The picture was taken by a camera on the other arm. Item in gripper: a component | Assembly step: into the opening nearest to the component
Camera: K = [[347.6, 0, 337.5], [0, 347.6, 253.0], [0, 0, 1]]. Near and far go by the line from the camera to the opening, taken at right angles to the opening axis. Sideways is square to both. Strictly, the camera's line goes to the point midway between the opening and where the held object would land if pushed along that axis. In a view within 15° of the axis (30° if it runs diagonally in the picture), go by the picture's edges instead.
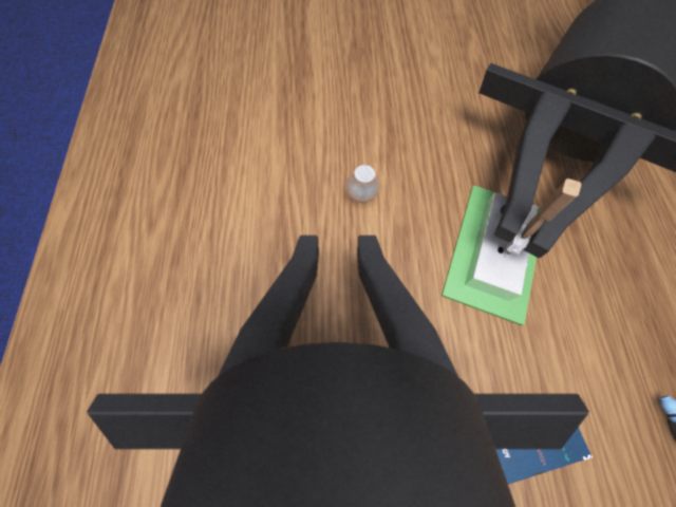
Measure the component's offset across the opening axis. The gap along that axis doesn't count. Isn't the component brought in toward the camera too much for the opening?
No
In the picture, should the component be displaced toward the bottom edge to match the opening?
No
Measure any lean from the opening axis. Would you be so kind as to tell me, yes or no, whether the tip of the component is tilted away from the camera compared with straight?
Yes
